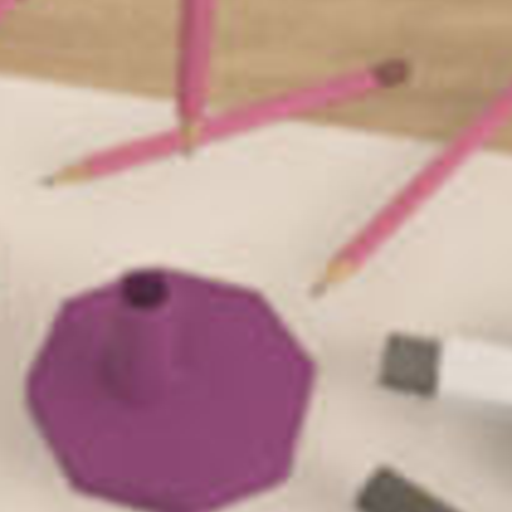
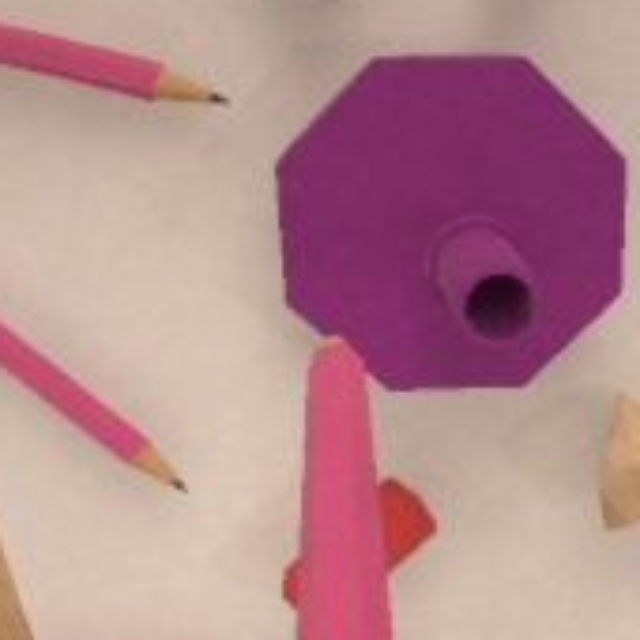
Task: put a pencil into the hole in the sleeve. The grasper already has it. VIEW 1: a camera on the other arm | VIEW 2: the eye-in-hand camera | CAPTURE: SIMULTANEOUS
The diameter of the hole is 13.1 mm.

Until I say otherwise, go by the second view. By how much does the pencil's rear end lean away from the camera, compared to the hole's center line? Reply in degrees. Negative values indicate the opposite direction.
0
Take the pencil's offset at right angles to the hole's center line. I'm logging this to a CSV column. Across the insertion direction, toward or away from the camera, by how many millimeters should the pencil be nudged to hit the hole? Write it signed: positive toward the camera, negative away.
-10
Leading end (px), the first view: (187, 158)
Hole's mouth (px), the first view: (143, 290)
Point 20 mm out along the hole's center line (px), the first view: (145, 236)
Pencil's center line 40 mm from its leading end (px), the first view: (195, 33)
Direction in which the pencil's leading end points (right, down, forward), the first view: [0.02, 0.68, 0.73]
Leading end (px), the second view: (334, 336)
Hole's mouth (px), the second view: (500, 307)
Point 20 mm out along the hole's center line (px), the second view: (518, 340)
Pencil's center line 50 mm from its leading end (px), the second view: (338, 460)
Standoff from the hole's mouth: 19 mm
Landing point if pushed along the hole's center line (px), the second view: (333, 304)
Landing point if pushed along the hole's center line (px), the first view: (184, 210)
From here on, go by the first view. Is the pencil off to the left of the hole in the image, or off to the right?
It's off to the right.
